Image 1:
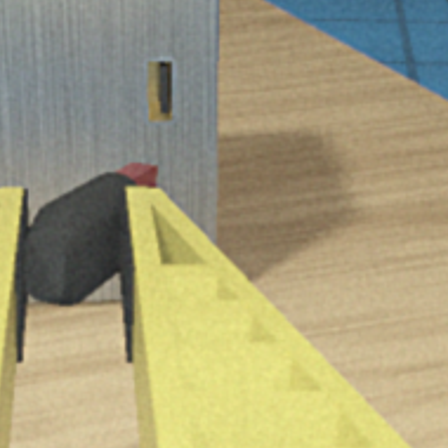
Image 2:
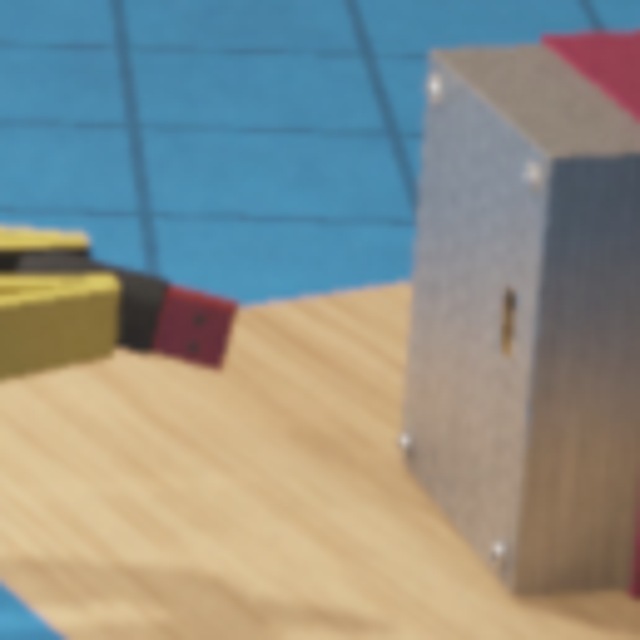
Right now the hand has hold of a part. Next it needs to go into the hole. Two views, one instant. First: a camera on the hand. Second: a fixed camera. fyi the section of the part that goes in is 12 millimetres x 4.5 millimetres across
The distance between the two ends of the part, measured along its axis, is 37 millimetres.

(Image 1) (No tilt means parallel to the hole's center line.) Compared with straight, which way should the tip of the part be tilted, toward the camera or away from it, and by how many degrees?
Toward the camera, 14.5°
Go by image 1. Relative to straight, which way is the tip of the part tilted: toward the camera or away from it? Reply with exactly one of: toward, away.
away
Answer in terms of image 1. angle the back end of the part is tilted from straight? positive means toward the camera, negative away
+14.5°
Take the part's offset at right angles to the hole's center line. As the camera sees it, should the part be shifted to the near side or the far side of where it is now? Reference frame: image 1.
the near side
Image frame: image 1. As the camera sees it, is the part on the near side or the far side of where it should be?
the far side
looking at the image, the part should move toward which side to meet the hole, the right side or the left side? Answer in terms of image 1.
the right side
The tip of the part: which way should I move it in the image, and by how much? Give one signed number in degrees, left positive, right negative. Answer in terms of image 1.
20.5°
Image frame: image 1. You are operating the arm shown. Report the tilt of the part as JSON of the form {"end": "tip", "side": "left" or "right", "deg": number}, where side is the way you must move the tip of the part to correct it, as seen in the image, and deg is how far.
{"end": "tip", "side": "left", "deg": 20.5}
